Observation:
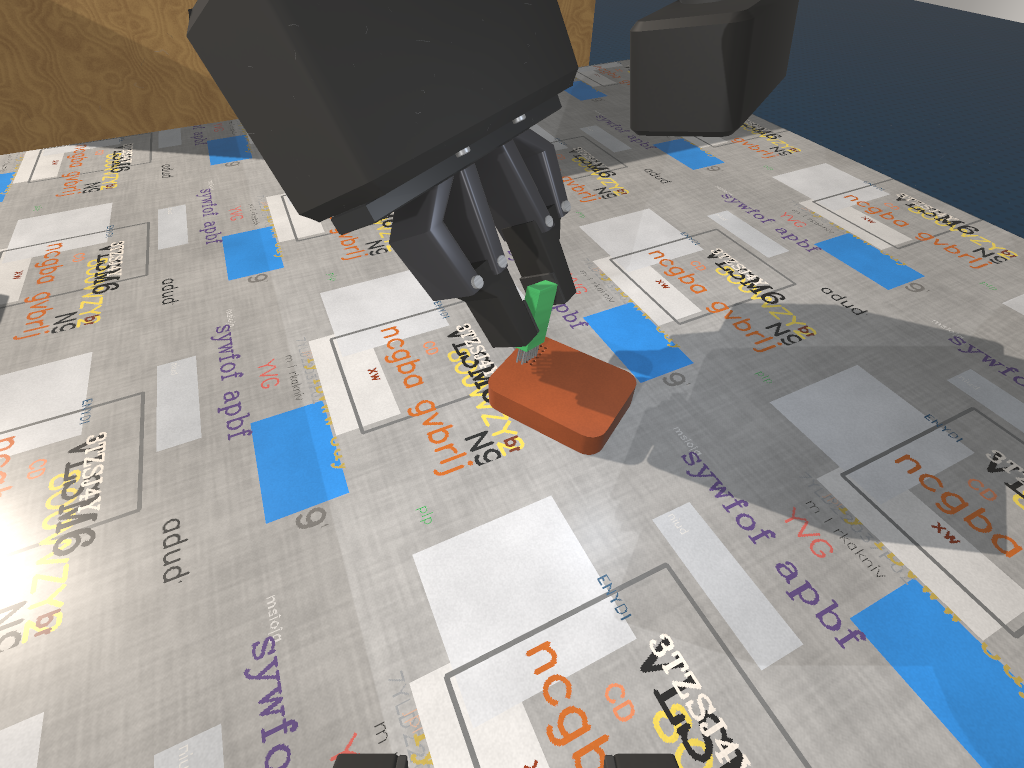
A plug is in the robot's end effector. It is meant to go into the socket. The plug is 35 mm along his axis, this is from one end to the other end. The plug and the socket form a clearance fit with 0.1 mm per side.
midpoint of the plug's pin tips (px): [526, 358]
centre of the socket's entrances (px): [536, 354]
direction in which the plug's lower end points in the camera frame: [-0.18, 0.87, 0.47]
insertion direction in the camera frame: [0.00, 0.68, 0.73]
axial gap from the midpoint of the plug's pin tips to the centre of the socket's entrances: 2.7 mm
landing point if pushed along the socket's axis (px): [526, 363]
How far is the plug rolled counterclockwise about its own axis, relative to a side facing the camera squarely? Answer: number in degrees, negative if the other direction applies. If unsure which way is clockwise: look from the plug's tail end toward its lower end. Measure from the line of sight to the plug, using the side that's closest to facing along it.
-24
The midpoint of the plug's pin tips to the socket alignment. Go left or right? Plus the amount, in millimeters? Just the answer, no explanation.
right, 4.3 mm
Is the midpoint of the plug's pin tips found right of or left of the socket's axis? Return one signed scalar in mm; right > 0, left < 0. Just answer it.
-4.3
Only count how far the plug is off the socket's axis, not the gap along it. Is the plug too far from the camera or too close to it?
Too close to the camera, by 5.7 mm.
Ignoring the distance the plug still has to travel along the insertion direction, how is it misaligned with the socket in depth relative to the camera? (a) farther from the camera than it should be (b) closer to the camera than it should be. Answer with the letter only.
b
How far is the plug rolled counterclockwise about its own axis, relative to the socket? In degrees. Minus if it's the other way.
0
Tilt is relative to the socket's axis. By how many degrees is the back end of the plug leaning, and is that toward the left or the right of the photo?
9°, toward the right.
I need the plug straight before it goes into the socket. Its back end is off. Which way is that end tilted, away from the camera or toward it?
Away from the camera.
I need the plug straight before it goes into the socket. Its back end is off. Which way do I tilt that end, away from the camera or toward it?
Toward the camera.
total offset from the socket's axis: 7.2 mm
